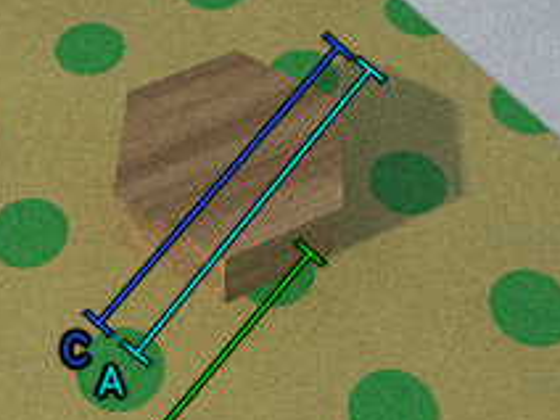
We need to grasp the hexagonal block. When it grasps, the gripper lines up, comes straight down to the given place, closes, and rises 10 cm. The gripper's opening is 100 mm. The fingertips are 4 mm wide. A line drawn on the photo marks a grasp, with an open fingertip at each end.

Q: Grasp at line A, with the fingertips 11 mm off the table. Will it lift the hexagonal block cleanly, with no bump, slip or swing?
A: Yes.
